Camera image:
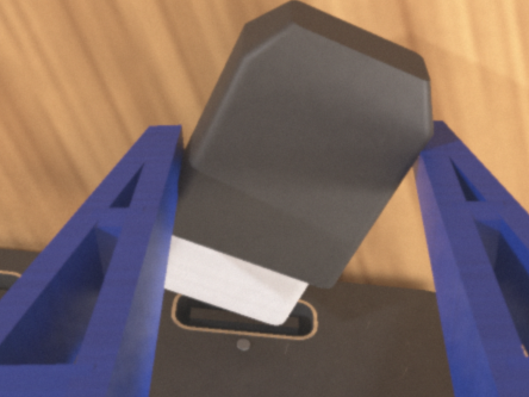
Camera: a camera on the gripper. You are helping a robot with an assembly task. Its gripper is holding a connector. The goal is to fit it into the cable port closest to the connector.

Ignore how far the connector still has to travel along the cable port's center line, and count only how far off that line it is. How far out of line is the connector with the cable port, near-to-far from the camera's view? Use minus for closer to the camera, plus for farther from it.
-5 mm

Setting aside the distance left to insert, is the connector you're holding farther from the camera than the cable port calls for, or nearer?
Nearer

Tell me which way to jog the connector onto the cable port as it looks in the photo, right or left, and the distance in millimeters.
Right, 5 millimeters

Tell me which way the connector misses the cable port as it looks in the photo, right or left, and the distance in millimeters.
Left, 5 millimeters

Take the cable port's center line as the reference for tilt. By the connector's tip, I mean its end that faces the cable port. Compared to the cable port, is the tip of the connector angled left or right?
Left.
